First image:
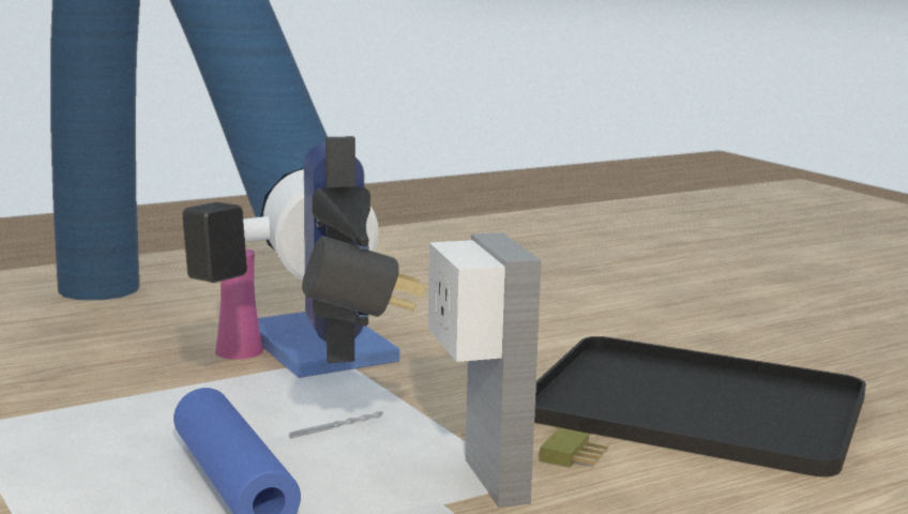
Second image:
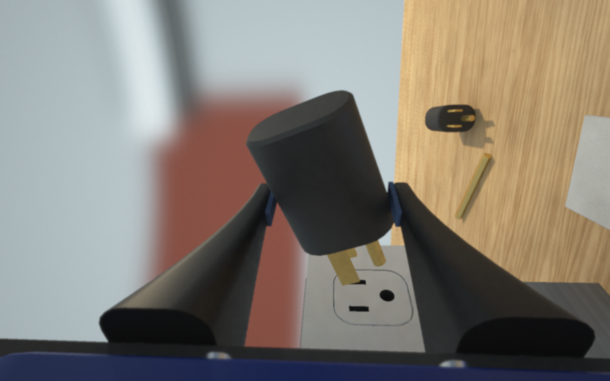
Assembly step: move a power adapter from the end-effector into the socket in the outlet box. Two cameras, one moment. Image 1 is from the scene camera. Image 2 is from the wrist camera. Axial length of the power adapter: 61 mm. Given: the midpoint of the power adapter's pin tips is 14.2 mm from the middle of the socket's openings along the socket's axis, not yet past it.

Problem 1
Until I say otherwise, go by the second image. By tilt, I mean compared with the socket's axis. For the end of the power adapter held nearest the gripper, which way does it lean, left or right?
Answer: left

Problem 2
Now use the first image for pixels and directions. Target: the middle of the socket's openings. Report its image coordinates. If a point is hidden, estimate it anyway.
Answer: [442, 300]

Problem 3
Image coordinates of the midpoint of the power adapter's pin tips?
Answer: [418, 296]

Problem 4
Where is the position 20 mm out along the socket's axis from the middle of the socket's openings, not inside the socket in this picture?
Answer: [406, 302]

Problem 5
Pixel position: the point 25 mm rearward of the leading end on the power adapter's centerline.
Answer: [375, 284]

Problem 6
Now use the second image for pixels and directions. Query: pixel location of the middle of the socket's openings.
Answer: [371, 295]

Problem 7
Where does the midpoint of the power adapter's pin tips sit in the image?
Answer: [363, 266]

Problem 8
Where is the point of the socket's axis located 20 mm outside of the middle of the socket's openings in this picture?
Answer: [374, 256]

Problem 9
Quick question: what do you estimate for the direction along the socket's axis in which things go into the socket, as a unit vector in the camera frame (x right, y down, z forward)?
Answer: [0.05, 0.84, 0.54]

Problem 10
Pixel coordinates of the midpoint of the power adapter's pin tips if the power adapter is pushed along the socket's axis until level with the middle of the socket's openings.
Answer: [362, 292]

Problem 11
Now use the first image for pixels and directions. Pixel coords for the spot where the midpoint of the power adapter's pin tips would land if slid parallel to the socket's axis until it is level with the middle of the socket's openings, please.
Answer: [443, 295]

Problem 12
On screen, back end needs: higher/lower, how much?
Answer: Lower, 19°

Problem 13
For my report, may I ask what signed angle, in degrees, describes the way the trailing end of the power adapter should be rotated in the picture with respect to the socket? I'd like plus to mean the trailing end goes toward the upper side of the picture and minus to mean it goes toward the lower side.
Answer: -19°
